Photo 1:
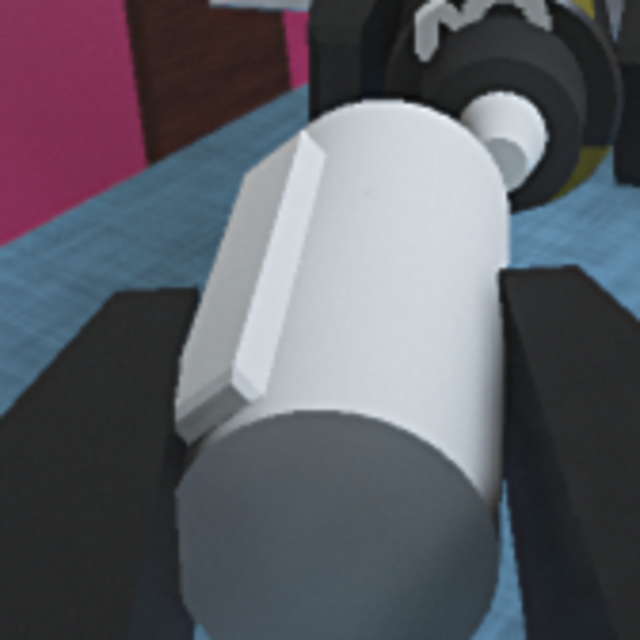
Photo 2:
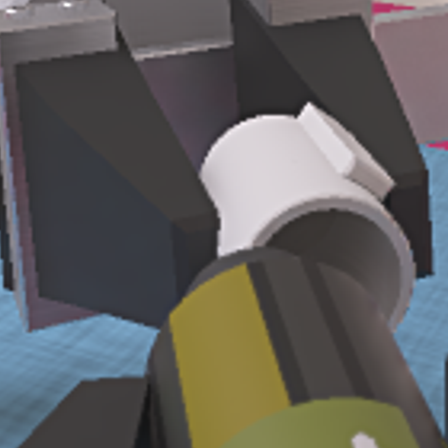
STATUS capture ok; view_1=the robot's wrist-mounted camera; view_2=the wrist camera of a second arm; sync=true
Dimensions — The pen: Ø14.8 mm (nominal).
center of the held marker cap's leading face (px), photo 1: (389,207)
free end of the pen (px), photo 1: (499,165)
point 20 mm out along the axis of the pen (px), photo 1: (494,290)
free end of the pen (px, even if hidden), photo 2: (242,279)
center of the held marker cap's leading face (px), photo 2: (326,284)
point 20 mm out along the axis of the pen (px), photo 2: (214,188)
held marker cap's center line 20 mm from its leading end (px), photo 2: (290,220)
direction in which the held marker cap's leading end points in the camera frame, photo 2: [0.23, 0.09, -0.97]
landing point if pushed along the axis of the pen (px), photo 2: (329,292)
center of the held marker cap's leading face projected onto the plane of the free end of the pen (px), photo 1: (390,199)

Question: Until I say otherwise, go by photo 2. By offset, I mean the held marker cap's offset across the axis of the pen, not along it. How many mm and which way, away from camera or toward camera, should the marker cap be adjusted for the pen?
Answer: 5 mm toward the camera.

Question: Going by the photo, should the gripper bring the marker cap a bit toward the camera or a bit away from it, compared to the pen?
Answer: A bit toward the camera, 5 mm.

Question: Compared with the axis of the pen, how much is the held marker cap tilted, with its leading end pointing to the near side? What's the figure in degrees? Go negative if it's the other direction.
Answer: 9

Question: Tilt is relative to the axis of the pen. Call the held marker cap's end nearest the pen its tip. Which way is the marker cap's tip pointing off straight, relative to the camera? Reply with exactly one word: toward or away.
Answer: toward

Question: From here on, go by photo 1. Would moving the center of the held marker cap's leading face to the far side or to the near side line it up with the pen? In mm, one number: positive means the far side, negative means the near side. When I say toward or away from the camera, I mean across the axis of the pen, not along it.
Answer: -4
